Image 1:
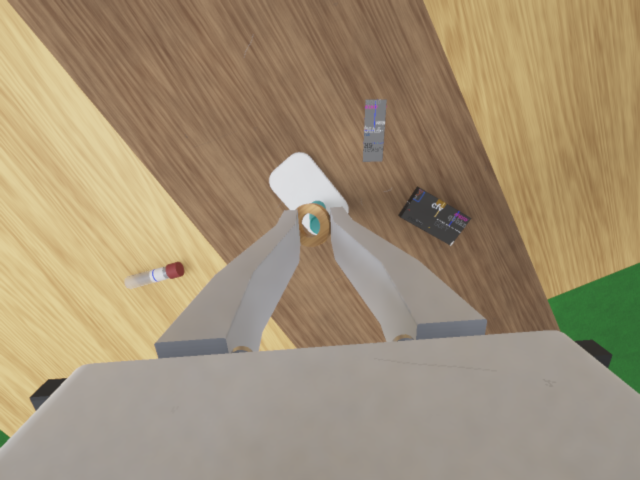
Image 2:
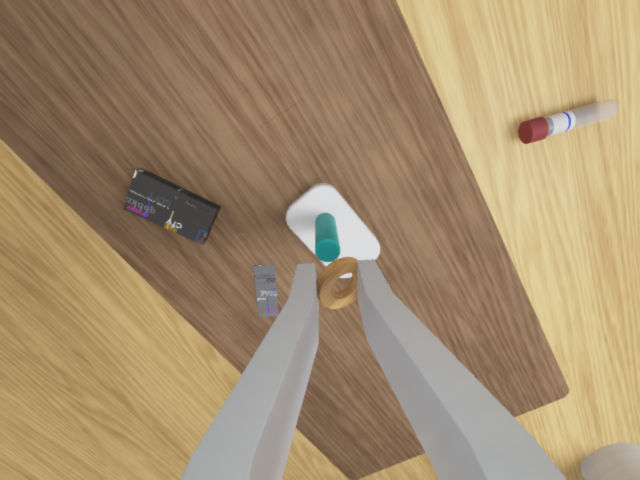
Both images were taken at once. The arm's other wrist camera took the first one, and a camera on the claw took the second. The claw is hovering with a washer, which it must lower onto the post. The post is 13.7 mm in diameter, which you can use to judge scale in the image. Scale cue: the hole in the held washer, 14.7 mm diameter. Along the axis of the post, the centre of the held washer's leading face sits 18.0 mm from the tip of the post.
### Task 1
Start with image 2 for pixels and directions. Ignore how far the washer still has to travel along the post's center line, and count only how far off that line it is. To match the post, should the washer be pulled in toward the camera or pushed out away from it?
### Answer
Pulled in
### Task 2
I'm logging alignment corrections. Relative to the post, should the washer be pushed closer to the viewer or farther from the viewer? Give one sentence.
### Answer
It should be pushed closer to the viewer.
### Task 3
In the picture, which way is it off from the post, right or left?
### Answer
right
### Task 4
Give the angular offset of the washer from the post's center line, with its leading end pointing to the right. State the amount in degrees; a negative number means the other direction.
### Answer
-25
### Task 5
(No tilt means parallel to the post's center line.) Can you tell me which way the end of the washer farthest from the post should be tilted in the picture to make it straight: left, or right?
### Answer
Left
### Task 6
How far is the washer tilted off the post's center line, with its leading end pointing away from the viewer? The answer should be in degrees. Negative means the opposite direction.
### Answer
-12
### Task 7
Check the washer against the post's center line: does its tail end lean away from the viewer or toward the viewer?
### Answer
Away
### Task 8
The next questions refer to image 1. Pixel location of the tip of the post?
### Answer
(319, 225)
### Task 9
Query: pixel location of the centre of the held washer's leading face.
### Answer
(312, 224)
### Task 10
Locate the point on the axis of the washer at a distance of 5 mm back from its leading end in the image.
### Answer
(309, 225)
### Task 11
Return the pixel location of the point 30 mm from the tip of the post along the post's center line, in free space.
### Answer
(321, 241)
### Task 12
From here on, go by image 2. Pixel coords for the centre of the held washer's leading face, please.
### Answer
(339, 279)
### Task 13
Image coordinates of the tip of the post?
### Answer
(327, 251)
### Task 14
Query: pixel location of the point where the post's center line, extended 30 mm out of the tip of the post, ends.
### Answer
(330, 281)
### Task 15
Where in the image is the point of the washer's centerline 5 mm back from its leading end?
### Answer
(344, 286)
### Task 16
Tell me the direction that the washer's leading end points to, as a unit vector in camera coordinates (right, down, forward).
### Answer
[-0.46, -0.48, 0.75]
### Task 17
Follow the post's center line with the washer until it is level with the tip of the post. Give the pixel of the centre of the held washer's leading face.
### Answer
(336, 262)
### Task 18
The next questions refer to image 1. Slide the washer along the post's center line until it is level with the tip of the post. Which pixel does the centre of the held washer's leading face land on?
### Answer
(312, 216)
